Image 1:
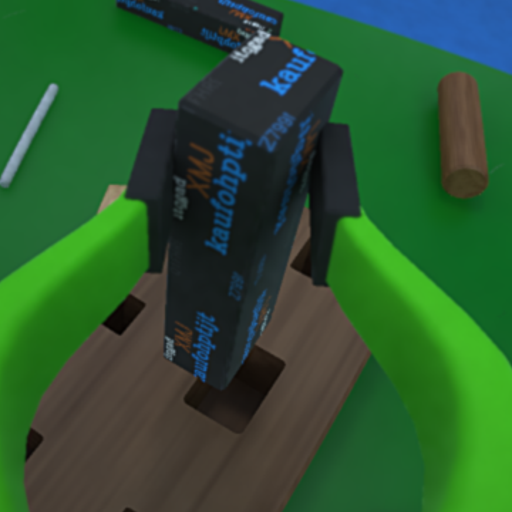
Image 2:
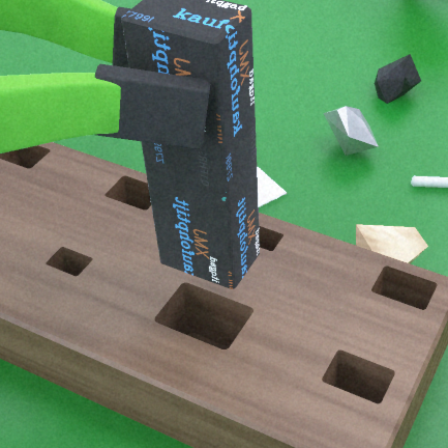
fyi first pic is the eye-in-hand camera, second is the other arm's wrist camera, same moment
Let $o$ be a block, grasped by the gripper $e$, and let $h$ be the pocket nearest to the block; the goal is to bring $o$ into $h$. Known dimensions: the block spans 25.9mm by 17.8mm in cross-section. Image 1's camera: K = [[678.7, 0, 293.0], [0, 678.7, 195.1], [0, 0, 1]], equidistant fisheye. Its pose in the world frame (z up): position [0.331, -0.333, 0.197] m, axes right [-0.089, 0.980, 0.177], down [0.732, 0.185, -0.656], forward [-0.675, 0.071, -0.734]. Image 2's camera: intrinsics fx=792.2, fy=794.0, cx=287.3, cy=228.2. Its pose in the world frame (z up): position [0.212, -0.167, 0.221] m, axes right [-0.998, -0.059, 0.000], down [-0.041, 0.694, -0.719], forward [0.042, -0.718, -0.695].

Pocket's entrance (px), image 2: [204, 314]
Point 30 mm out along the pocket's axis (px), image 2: [196, 247]
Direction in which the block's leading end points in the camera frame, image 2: [0.00, 0.72, 0.69]
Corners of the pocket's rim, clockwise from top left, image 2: [183, 281], [255, 308], [226, 351], [152, 320]
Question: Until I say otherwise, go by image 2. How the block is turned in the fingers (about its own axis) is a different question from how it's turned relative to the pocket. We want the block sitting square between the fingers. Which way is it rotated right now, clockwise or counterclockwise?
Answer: Right now it's rotated clockwise, by 27°.
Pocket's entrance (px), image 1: [235, 381]
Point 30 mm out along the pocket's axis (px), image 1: [249, 327]
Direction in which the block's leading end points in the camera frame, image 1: [-0.18, 0.66, 0.73]
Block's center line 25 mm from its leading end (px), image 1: [228, 283]
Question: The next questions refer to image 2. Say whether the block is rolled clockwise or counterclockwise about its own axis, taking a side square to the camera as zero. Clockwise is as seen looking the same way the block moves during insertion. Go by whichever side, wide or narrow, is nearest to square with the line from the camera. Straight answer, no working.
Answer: Clockwise
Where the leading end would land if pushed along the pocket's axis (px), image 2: [214, 298]
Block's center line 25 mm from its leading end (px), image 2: [204, 197]
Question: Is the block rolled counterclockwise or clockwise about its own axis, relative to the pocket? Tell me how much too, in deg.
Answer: 1 degree counterclockwise
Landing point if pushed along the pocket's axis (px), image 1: [212, 369]
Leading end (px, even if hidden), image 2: [210, 258]
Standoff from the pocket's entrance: 18.4 mm
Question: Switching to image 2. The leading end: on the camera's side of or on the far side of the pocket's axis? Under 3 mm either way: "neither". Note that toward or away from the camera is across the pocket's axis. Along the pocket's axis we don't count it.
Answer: Far side
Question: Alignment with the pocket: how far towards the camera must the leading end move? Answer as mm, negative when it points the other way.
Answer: 6.2
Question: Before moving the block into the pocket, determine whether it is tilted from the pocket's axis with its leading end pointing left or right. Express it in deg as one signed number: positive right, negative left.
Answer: 0
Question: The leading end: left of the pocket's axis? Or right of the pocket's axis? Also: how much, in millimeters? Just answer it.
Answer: 3.7 mm right
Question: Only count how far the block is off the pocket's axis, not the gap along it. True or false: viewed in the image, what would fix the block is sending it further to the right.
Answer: False
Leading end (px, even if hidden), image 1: [218, 337]
